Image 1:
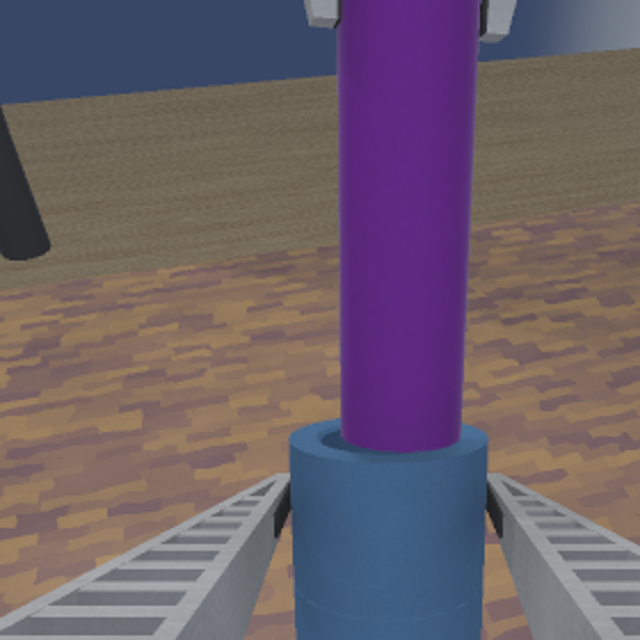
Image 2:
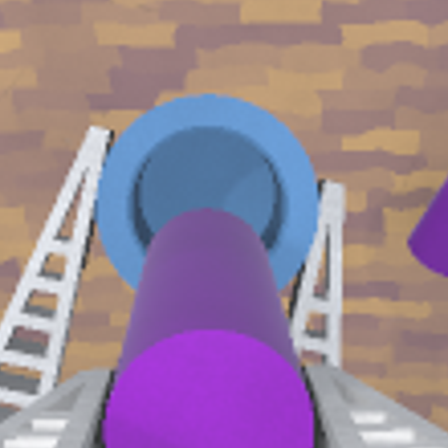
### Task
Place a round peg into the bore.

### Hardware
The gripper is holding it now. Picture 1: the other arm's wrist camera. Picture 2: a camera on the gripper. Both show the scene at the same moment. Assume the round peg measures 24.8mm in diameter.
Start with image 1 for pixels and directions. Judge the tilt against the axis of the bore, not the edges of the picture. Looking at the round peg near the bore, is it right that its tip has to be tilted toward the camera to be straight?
Yes
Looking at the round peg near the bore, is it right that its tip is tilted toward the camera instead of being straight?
No
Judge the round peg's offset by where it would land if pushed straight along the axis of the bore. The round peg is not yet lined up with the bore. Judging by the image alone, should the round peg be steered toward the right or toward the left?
Toward the left
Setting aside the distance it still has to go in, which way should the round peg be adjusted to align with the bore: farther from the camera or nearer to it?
Farther
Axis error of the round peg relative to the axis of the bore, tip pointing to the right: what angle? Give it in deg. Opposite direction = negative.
-0.7
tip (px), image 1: [400, 433]
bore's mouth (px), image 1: [388, 435]
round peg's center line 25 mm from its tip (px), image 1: [402, 311]
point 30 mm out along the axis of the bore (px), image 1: [388, 299]
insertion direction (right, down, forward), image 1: [0.00, 0.97, 0.23]
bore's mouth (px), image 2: [207, 207]
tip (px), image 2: [206, 270]
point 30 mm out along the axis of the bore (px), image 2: [208, 224]
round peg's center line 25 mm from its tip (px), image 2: [207, 298]
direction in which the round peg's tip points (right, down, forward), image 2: [-0.03, -0.21, 0.98]
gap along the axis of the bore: 3.3 mm
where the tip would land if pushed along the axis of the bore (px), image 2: [206, 268]
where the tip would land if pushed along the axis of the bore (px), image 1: [400, 449]
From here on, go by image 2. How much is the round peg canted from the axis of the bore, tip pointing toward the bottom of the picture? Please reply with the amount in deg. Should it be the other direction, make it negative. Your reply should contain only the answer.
-2.9
